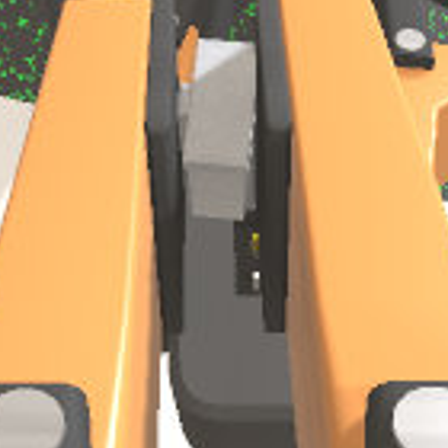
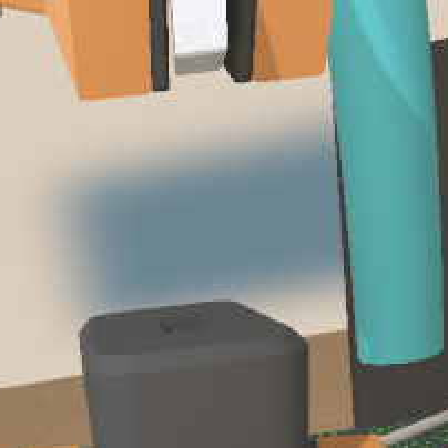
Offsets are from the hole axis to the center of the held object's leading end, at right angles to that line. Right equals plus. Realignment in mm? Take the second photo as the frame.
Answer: -3.8 mm
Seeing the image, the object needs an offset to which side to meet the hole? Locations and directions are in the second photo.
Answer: The left
